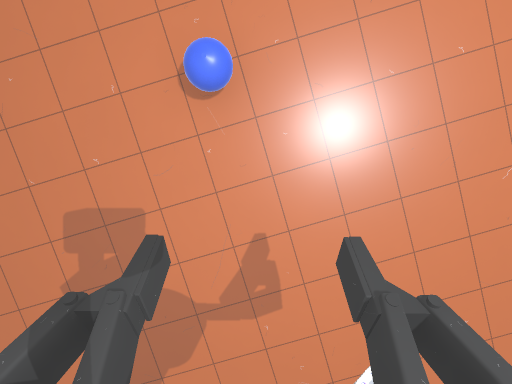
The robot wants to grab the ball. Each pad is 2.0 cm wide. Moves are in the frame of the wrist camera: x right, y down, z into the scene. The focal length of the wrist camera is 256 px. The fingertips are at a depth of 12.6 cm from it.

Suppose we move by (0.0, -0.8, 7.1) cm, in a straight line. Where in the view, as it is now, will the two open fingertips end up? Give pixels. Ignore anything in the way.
(199, 218) and (308, 219)

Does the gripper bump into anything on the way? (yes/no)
no

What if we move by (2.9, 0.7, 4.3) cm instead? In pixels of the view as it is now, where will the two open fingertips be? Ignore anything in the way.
(234, 245) and (362, 246)

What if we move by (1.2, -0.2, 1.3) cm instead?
(198, 239) and (353, 240)

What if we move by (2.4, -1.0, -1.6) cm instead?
(210, 233) and (405, 235)
